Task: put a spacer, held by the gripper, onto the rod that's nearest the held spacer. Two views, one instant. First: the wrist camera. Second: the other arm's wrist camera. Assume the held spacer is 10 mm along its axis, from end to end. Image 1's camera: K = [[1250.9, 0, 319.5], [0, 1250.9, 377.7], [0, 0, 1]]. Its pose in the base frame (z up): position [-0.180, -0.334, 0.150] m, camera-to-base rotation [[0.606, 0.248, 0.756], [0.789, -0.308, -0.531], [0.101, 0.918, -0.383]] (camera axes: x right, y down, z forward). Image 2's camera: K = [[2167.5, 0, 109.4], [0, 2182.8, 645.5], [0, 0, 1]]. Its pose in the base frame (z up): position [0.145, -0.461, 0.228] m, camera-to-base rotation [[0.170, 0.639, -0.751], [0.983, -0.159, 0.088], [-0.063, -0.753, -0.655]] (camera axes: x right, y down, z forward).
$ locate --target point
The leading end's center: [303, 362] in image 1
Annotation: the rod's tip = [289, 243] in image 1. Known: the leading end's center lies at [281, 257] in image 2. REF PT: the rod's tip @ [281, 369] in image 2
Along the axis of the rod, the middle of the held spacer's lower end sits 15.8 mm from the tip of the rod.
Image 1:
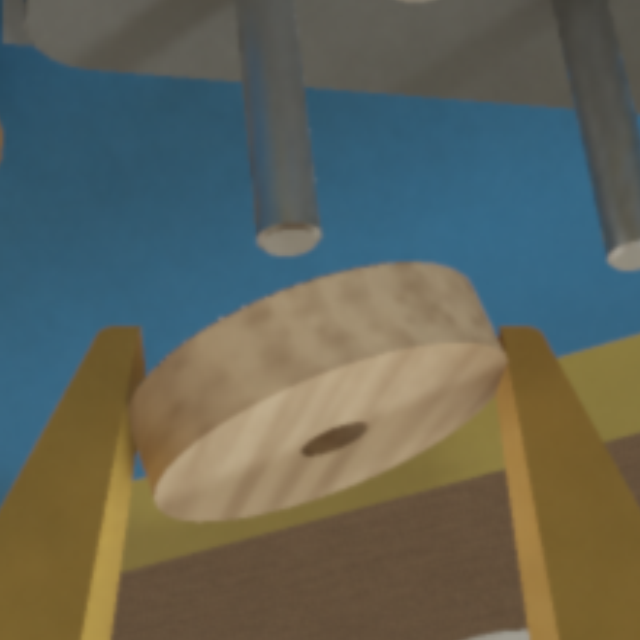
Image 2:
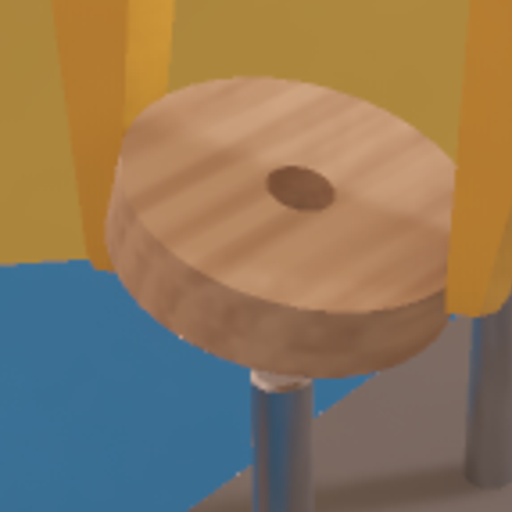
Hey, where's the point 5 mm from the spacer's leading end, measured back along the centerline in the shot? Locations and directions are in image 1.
[318, 400]
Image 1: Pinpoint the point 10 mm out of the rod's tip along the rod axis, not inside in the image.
[297, 318]
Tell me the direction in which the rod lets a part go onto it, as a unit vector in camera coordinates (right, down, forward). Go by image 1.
[-0.10, -0.92, 0.38]
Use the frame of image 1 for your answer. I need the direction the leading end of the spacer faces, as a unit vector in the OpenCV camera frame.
[-0.36, -0.87, 0.34]
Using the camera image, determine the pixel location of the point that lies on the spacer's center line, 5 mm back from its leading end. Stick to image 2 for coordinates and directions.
[290, 223]
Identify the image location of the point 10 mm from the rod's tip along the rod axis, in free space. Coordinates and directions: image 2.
[280, 299]
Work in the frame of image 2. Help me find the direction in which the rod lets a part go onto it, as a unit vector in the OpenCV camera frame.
[0.06, 0.75, 0.65]
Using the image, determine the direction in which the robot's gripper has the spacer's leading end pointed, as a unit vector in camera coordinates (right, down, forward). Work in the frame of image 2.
[-0.16, 0.65, 0.74]
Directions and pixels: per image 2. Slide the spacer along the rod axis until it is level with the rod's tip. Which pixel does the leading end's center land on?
[282, 369]
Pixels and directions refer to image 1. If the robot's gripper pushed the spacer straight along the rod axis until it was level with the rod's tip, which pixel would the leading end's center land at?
[290, 242]
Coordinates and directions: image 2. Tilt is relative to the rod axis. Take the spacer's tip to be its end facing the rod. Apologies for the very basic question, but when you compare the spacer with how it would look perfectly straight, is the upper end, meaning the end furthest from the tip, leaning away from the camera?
No
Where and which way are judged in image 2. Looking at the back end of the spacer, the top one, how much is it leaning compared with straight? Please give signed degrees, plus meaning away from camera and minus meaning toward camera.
-7°
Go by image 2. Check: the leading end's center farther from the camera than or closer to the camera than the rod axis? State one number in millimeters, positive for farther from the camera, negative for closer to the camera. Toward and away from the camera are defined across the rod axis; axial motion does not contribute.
0.1
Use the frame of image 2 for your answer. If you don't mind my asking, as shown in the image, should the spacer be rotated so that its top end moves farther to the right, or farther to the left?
Its top end should move 13° farther to the left.
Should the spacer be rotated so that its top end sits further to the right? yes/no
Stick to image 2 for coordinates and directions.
no
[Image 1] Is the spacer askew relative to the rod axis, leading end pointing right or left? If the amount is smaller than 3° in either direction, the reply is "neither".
Left
